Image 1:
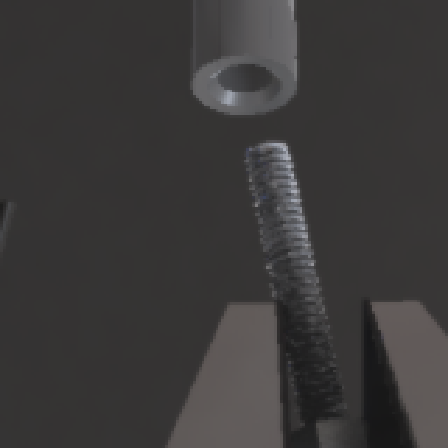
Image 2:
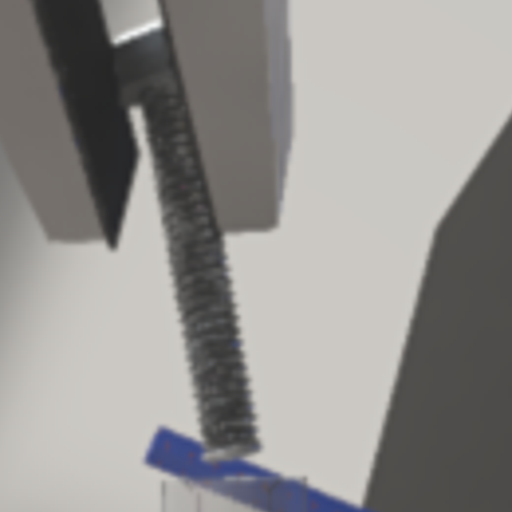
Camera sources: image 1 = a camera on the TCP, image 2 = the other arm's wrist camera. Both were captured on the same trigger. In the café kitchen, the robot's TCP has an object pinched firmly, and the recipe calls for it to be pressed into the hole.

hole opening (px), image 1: [244, 86]
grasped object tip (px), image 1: [266, 151]
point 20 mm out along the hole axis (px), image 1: [245, 234]
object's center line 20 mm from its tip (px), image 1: [297, 297]
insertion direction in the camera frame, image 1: [-0.01, -0.85, 0.52]
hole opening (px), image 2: [233, 478]
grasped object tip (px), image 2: [233, 456]
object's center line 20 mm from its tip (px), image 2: [196, 251]
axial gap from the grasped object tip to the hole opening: 1.9 mm
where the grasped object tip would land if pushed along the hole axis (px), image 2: [234, 476]
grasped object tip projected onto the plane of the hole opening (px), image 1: [265, 138]
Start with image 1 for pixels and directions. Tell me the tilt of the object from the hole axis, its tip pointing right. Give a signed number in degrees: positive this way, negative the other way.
-10
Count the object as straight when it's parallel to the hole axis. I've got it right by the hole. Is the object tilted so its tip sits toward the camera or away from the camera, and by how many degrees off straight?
Tip toward the camera, 5°
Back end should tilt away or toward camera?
toward
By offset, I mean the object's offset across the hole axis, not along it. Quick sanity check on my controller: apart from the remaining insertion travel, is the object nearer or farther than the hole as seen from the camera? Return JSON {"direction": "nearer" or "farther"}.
{"direction": "farther"}
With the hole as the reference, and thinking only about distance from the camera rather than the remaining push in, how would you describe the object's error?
Further from the camera than the target
